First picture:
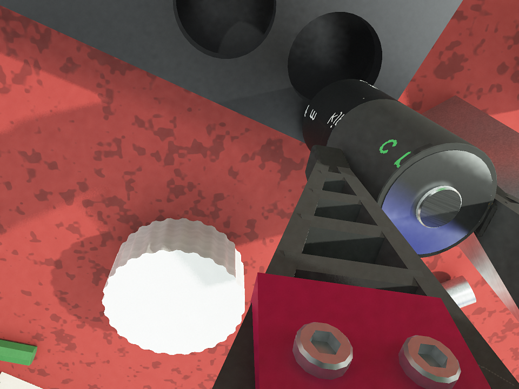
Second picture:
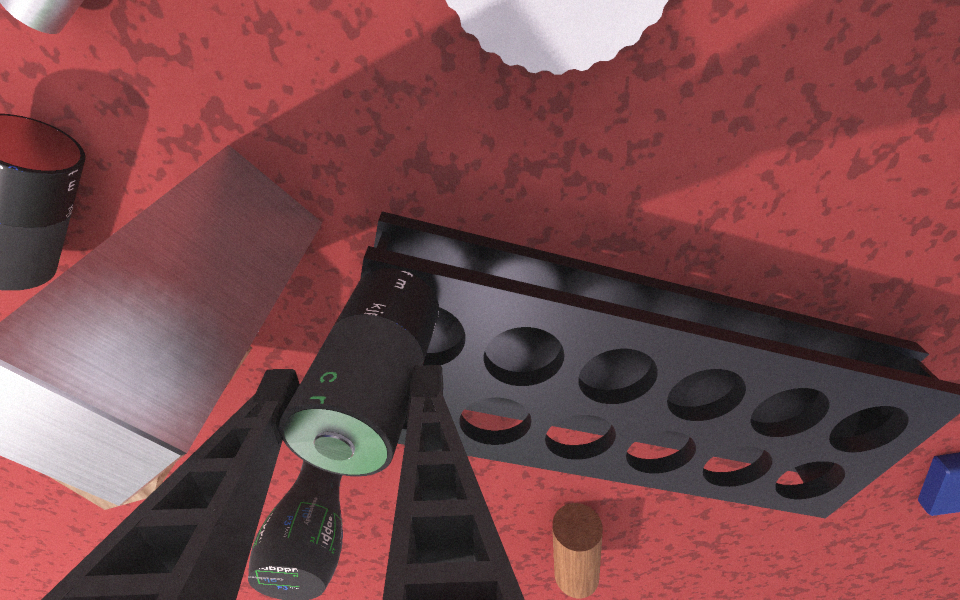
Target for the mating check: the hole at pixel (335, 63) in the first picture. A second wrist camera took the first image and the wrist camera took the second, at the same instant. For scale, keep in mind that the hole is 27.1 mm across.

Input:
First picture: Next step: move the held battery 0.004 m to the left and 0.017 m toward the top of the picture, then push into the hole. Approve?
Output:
Not yet. Swing the held battery's back end 8 degrees to the left, pivoting on its leading end. Then make that move, and push it straight in.
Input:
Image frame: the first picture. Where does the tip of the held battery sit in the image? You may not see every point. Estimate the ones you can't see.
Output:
[343, 122]
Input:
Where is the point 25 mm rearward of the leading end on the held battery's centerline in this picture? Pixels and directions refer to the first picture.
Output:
[380, 155]
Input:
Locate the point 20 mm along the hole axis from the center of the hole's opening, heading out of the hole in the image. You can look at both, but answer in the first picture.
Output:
[352, 80]
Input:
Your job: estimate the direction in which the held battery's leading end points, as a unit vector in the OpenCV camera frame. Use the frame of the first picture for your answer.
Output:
[-0.19, -0.47, 0.86]
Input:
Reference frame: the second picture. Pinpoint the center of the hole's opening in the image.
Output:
[423, 337]
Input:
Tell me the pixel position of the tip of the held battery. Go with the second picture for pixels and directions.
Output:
[397, 303]
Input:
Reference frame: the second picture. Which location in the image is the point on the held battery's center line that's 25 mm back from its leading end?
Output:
[371, 362]
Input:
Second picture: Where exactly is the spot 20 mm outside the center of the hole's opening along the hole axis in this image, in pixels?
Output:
[416, 382]
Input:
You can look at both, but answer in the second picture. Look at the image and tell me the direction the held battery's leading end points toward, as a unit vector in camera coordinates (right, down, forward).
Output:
[0.14, -0.60, 0.79]
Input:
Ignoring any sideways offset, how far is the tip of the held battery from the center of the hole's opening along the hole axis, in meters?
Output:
0.003 m
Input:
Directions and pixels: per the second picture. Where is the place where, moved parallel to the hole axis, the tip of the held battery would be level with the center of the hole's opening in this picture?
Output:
[398, 298]
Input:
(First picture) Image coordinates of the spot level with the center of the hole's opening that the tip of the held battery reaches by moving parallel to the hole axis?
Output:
[341, 119]
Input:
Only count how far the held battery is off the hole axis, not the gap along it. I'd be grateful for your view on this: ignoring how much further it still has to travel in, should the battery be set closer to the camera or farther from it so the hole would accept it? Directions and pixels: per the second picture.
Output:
farther
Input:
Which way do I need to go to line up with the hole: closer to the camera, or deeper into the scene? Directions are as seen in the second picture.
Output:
Deeper into the scene.
